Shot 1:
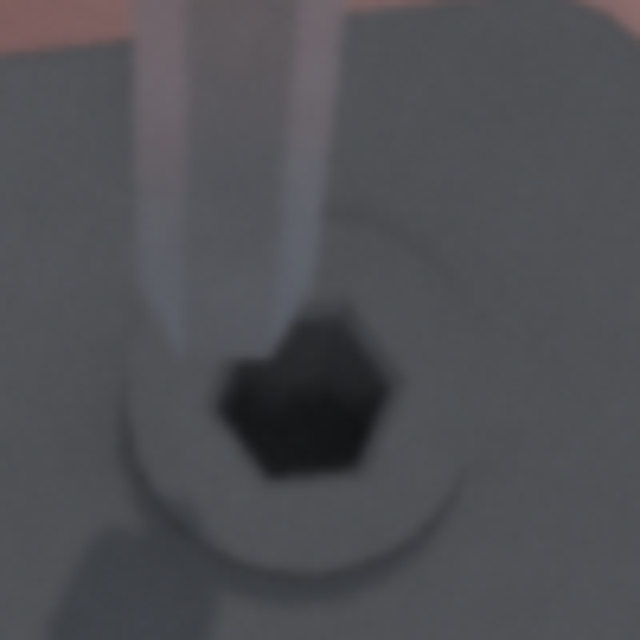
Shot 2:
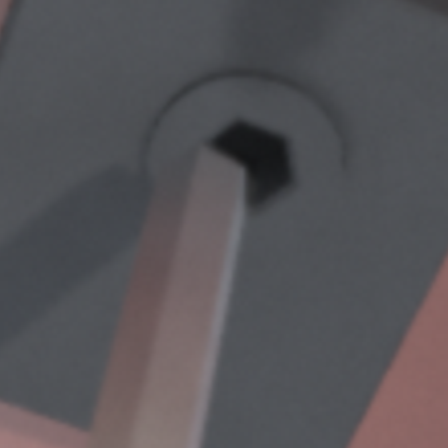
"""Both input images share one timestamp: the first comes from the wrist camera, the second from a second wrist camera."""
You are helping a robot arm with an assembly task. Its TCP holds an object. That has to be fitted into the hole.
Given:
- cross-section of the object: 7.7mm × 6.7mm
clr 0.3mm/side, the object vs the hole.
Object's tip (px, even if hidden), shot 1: [225, 286]
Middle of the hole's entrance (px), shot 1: [304, 394]
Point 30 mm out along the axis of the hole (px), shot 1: [368, 140]
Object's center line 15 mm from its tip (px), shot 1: [231, 156]
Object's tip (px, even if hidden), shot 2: [203, 185]
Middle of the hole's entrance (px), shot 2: [246, 167]
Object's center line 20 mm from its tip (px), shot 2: [174, 312]
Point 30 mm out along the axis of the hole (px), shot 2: [227, 359]
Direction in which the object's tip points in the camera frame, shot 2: [0.05, -0.60, 0.80]
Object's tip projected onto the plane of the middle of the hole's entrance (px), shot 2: [210, 129]
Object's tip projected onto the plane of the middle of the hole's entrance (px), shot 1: [213, 360]

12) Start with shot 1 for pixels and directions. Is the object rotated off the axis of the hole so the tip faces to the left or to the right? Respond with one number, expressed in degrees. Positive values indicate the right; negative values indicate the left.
2

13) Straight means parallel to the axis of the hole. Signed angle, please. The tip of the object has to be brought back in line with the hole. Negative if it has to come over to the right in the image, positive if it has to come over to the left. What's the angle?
2°

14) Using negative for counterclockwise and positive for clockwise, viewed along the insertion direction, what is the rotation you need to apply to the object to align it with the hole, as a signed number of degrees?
-7°

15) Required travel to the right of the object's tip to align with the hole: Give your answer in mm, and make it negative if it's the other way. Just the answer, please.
4

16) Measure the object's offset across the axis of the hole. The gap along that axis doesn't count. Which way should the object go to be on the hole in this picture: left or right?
right

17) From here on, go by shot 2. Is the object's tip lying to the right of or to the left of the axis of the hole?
Left

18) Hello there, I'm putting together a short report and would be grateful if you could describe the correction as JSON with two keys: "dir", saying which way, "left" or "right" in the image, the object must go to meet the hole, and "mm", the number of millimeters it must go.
{"dir": "right", "mm": 3}

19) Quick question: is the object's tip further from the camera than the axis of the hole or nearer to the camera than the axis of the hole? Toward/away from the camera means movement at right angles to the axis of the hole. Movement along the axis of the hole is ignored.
Nearer

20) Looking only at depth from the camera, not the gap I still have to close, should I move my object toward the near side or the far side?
Toward the far side.
